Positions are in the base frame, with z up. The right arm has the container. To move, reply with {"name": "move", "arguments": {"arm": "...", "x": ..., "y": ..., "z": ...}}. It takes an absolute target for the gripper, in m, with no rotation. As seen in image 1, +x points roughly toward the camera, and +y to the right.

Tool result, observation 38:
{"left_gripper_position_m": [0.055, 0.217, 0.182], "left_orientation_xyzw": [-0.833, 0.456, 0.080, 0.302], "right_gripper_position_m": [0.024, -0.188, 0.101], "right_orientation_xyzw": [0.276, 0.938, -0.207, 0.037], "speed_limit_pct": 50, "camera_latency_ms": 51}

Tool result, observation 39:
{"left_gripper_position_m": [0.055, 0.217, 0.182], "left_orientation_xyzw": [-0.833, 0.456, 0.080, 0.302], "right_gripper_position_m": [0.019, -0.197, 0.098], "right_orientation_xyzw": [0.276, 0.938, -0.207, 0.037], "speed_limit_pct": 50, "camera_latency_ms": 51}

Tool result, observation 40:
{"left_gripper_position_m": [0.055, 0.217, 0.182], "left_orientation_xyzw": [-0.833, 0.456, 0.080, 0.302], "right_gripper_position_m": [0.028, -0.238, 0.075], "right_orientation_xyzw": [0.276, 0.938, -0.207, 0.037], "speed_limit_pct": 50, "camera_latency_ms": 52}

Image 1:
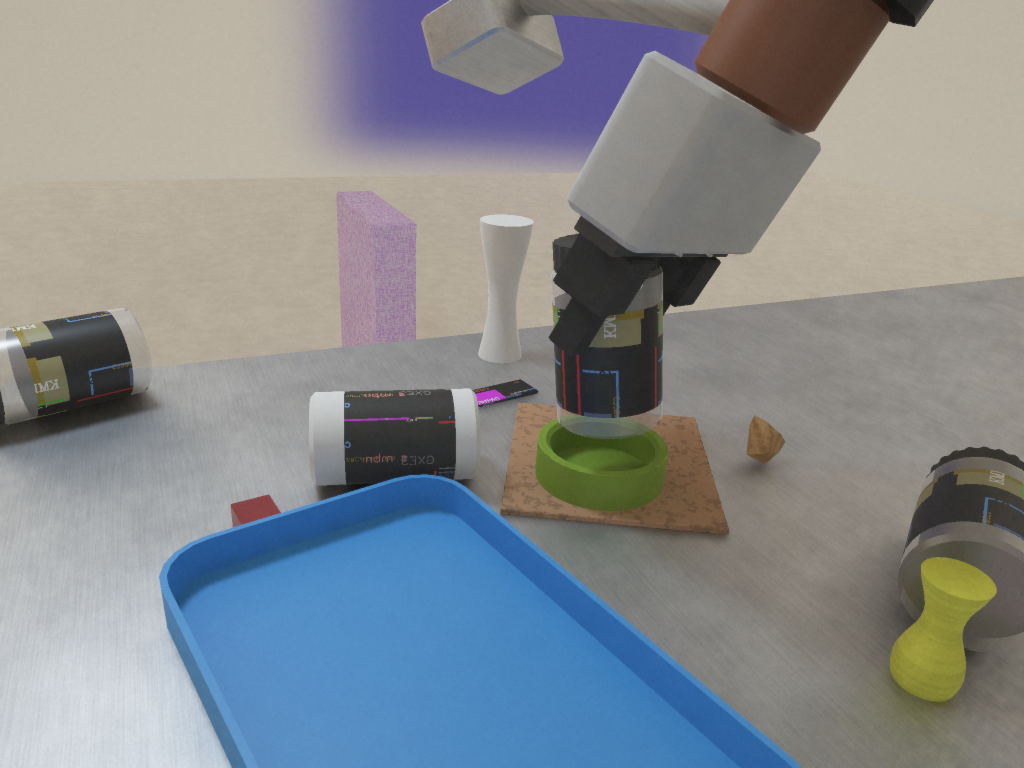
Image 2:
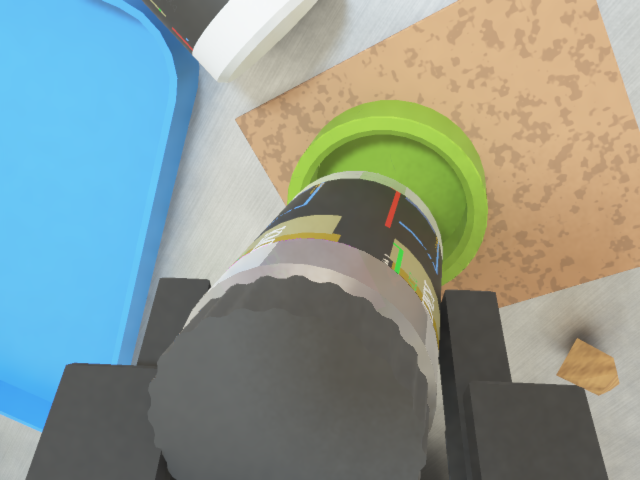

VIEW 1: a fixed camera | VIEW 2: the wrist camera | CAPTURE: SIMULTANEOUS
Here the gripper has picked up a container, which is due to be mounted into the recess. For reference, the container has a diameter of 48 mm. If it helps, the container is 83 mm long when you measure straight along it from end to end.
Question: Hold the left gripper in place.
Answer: {"name": "move", "arguments": {"arm": "left", "x": 0.055, "y": 0.217, "z": 0.182}}
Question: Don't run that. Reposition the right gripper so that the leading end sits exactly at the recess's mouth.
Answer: {"name": "move", "arguments": {"arm": "right", "x": 0.021, "y": -0.239, "z": 0.060}}
